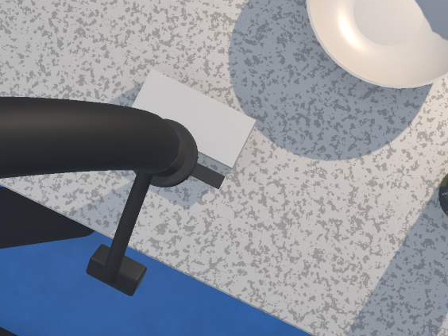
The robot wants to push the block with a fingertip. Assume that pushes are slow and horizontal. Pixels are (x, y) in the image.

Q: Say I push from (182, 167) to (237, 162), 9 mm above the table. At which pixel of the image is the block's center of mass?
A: (192, 119)

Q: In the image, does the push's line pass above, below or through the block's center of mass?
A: Below it

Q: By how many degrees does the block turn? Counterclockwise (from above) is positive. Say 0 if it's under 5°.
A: 10
